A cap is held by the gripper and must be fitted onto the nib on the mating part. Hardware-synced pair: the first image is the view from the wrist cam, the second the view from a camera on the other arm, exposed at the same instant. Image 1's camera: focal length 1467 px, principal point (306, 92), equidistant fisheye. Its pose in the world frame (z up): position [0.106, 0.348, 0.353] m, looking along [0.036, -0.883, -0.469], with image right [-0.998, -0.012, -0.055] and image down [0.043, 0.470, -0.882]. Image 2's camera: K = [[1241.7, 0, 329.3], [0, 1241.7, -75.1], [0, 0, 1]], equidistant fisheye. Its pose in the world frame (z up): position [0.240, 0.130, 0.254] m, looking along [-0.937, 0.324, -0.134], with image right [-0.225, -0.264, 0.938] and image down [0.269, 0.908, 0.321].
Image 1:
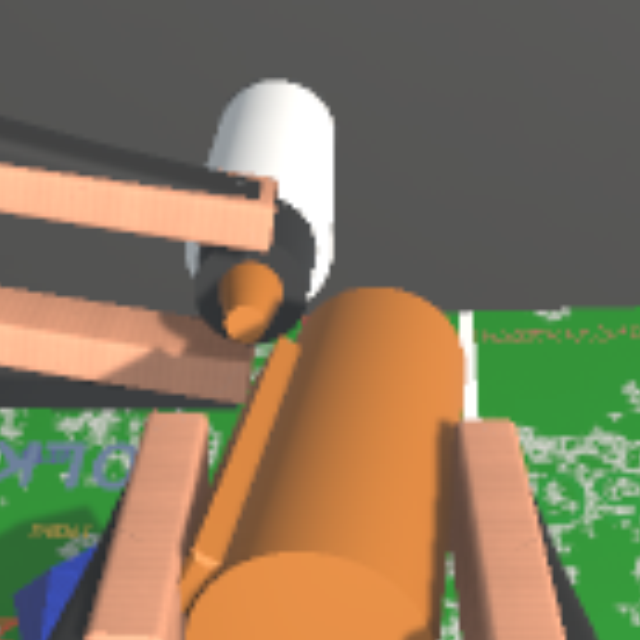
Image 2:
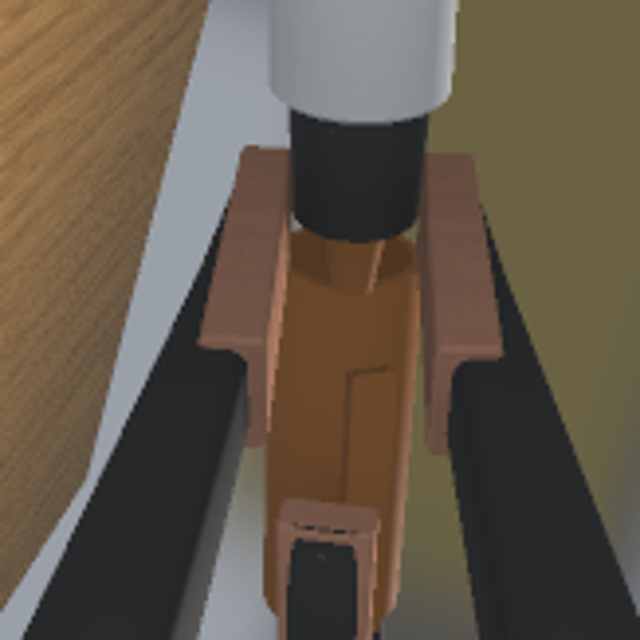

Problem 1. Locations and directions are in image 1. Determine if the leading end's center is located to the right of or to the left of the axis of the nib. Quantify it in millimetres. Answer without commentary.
Right, 15.4 mm

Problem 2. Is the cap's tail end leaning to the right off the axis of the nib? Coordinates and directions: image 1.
No

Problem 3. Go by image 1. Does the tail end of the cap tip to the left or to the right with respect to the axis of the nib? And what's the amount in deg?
Left, 7°

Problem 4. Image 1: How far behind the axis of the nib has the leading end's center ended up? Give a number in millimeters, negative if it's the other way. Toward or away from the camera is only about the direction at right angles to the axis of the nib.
2.3
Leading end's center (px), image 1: (378, 367)
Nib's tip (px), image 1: (245, 324)
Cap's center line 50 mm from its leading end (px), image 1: (321, 609)
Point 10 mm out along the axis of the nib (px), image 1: (240, 359)
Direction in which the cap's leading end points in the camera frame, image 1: [0.14, -0.23, 0.96]
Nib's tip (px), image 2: (352, 286)
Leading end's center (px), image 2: (347, 253)
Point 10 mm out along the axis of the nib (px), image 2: (349, 355)
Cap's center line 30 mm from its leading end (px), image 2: (337, 445)
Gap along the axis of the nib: 5.1 mm
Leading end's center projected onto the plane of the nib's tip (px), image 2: (348, 219)
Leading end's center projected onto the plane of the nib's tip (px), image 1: (377, 349)
